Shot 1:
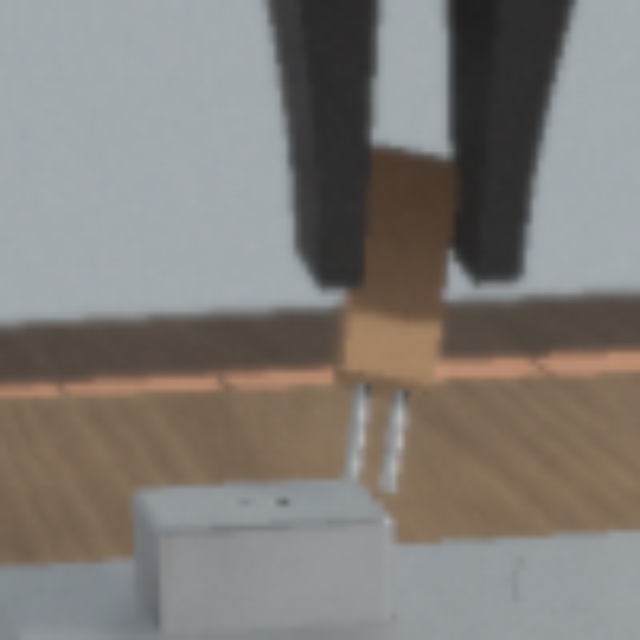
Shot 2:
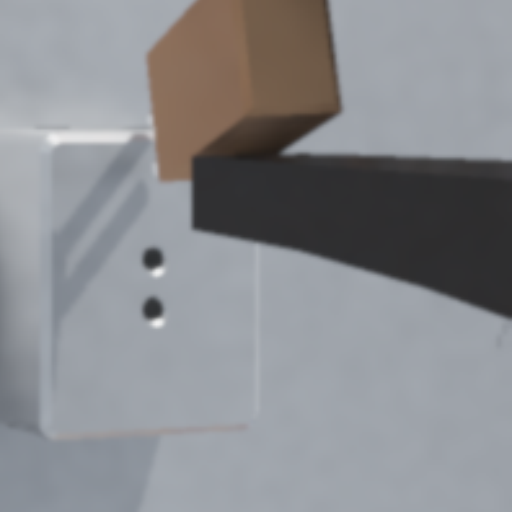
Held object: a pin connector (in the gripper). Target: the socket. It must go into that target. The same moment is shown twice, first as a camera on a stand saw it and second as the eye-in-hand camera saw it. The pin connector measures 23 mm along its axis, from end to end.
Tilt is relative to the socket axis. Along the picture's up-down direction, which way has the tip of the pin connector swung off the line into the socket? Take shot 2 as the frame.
Downward
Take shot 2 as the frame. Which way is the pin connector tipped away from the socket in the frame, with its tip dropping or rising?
dropping
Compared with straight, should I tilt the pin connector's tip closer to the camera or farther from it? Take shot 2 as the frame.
Closer to the camera.
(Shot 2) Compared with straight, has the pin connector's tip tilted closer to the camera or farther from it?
Farther from the camera.
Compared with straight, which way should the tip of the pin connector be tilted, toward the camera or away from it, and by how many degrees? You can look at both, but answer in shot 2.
Toward the camera, 27°
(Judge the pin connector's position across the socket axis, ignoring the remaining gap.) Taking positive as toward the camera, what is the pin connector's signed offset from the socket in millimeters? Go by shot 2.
+1.0 mm
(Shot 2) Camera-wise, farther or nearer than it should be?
Nearer
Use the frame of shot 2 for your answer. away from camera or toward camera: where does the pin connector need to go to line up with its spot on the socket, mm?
away from camera, 1.0 mm
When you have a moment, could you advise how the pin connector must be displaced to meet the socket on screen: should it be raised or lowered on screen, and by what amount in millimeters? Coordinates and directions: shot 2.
Lowered, 7.0 mm
